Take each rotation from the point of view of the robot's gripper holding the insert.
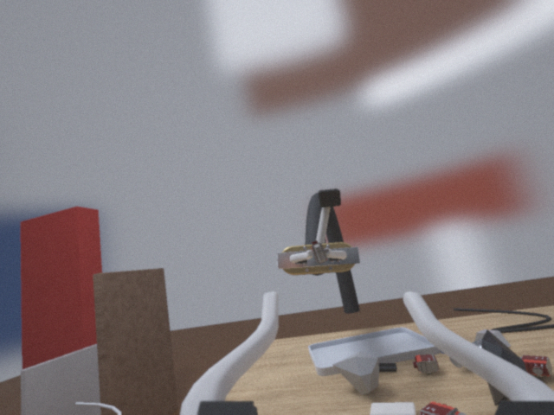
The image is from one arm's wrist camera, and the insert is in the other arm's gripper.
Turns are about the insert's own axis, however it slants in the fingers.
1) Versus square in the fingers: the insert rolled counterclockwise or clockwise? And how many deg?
clockwise, 15°
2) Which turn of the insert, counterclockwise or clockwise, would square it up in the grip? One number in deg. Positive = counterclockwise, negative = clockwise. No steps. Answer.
15
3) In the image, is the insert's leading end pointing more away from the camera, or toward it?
toward
